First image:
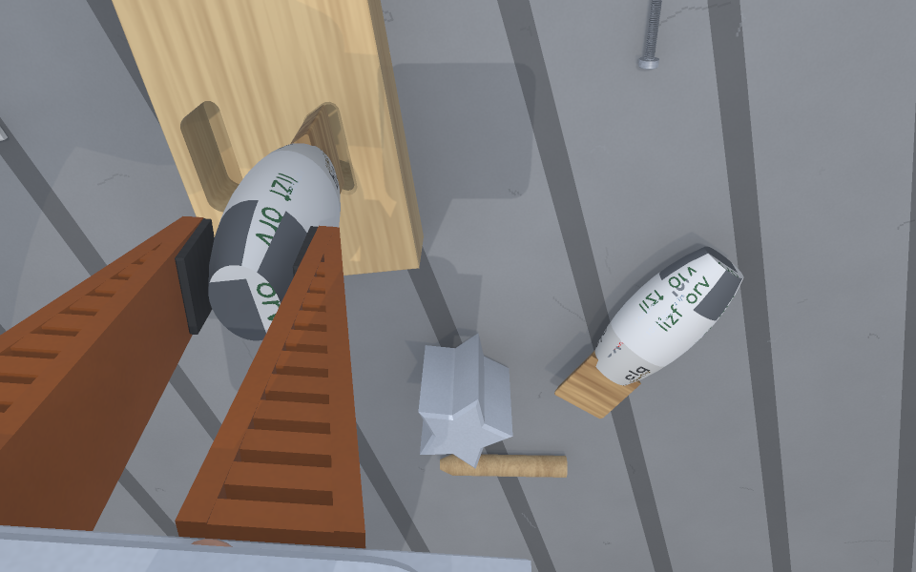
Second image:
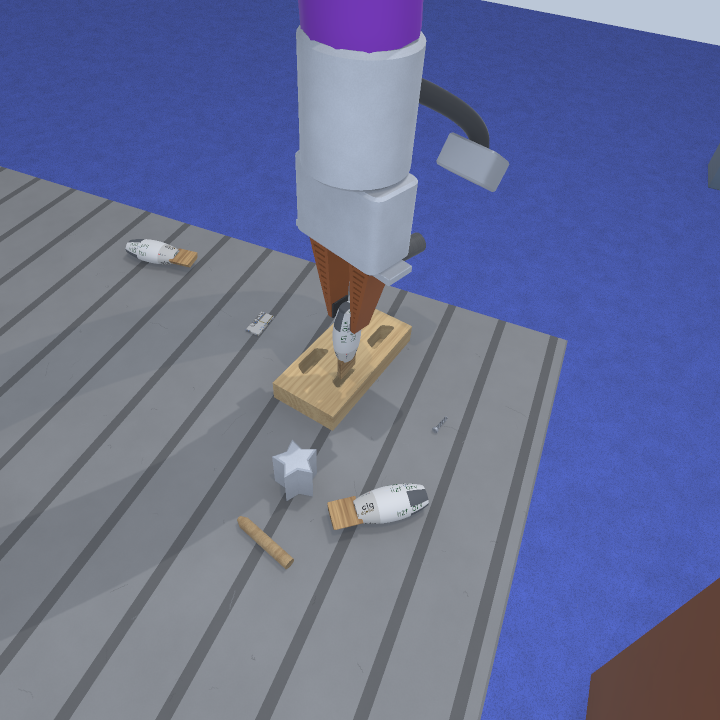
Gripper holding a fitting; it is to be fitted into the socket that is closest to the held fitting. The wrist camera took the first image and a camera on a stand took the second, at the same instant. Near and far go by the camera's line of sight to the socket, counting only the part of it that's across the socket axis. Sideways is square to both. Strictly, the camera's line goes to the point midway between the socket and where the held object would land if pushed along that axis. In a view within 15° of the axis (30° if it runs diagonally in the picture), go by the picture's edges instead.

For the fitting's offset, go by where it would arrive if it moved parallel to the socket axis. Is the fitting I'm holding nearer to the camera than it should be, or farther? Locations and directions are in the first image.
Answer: It's nearer than it should be.

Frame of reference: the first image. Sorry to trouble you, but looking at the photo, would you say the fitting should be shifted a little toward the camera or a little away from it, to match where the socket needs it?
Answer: away

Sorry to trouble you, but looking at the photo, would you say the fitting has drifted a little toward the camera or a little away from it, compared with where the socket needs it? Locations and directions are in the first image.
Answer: toward

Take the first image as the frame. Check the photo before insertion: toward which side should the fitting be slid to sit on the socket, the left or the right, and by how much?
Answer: The right, 2 mm
